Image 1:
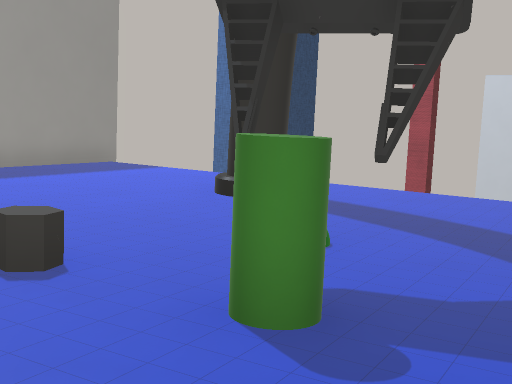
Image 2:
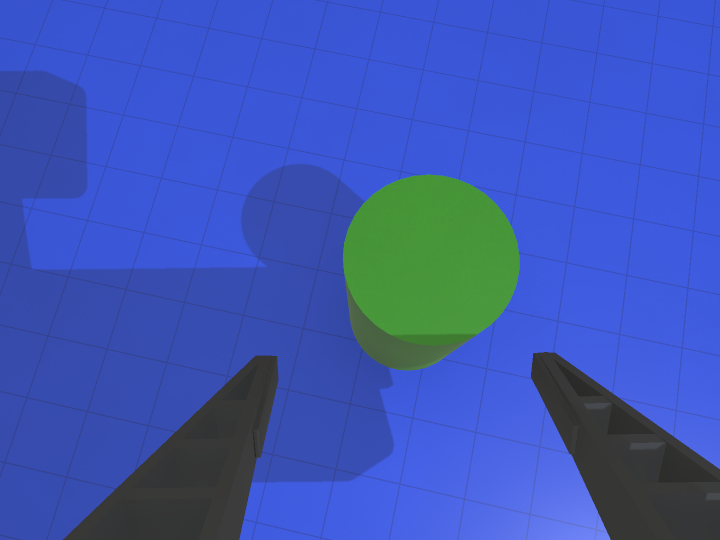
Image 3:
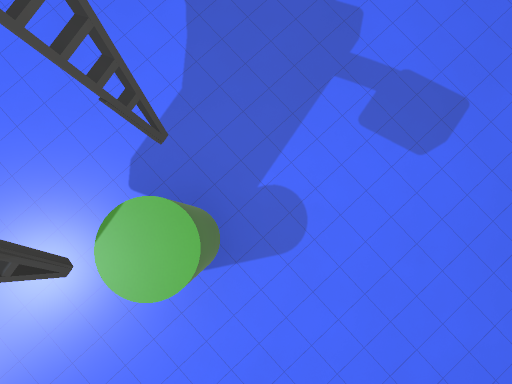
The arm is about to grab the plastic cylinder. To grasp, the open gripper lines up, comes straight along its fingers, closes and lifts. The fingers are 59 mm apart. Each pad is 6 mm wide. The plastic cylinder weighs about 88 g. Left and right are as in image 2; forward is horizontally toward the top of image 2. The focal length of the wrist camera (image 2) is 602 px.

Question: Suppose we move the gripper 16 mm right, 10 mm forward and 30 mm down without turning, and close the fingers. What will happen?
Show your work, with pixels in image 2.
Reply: Open fingertips: (349, 341) and (556, 339)
Their height above the table: 39 mm
Way in: clear.
The fingers overlap it by 14 mm from their tips.
They meet a corner or a slope.
That's too steep for friction to hold.
Answer: It slips out as the fingers close.
